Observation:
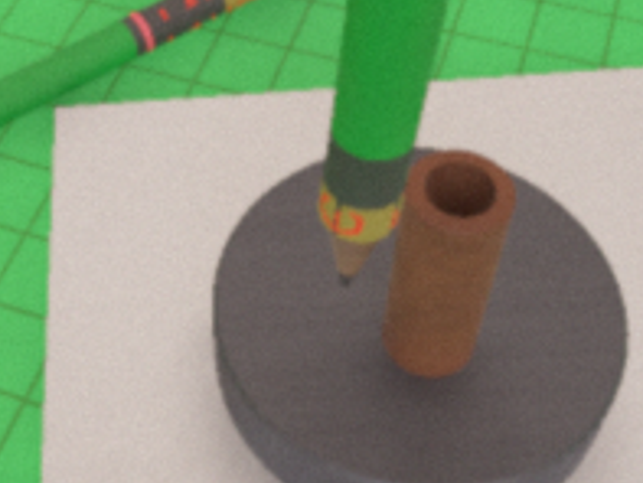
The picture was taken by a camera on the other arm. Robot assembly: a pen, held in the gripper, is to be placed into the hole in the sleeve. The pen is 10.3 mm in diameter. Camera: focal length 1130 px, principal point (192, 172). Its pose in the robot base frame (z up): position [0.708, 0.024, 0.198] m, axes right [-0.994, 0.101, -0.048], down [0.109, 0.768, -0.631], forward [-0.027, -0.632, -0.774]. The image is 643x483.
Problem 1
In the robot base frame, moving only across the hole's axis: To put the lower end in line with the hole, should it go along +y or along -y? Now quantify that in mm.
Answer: 14.4 mm -y

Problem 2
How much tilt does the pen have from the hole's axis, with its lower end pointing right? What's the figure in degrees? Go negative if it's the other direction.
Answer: -3

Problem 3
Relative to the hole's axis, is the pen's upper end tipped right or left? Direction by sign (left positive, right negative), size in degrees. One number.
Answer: -3

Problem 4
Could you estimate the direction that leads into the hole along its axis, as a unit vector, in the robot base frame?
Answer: [0.00, 0.00, -1.00]

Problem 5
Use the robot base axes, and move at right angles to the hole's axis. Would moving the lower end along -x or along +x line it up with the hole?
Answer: -x

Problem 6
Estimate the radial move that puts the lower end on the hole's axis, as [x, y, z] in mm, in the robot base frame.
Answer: [-20.0, -14.4, 0.0]

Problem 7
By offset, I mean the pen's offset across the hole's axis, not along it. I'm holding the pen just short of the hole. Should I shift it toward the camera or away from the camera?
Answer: I should shift it away from the camera.

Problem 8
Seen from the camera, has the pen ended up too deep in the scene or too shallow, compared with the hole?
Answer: Too shallow

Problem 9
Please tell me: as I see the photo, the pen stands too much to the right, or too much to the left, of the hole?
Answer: Too much to the left

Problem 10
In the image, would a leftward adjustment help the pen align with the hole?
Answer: No

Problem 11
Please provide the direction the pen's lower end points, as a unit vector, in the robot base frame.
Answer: [0.04, -0.02, -1.00]
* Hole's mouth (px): (460, 189)
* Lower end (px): (344, 283)
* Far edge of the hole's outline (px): (463, 161)
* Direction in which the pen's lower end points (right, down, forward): [0.01, 0.62, 0.78]

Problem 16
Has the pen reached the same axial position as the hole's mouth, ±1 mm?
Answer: Yes
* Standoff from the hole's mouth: 0.2 mm
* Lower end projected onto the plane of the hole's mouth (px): (344, 284)
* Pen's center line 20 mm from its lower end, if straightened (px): (353, 195)
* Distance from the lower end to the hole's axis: 24.6 mm
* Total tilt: 3°
